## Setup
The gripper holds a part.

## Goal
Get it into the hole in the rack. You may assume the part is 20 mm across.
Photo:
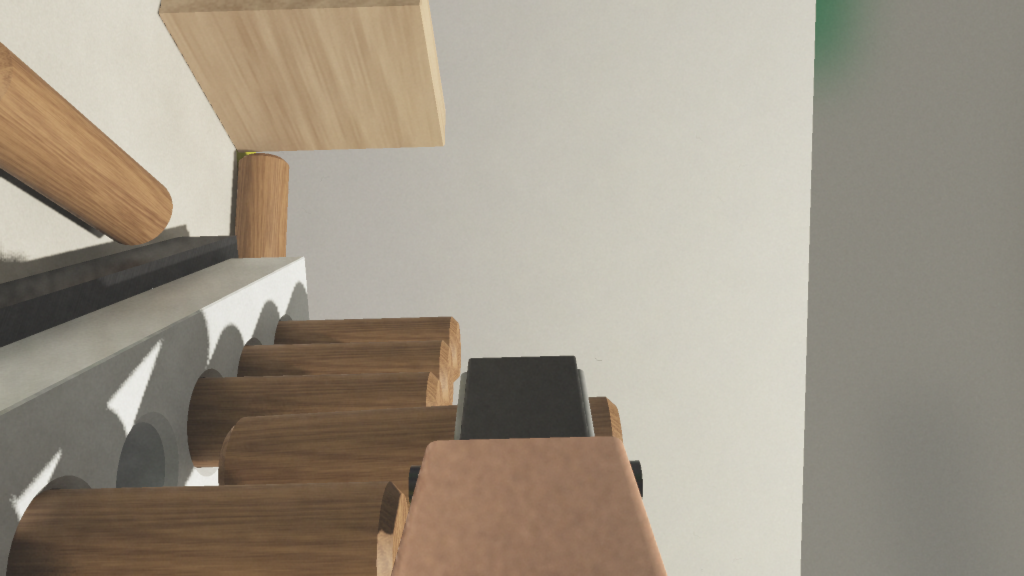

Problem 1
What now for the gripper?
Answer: Shift the part 2.0 mm farther from the camera. Then slide it straight in.
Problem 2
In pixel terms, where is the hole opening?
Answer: (149, 476)
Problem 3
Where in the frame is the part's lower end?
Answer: (236, 471)
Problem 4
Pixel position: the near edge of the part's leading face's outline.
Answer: (218, 471)
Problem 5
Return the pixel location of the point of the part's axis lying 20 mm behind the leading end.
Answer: (342, 465)
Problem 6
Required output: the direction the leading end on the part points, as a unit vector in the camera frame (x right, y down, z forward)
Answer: [-1.00, 0.06, 0.03]
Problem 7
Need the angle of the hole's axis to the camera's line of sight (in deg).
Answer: 64.1
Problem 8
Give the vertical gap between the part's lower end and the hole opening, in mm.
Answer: 17.0
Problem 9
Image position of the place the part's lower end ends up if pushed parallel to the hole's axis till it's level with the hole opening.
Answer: (145, 473)
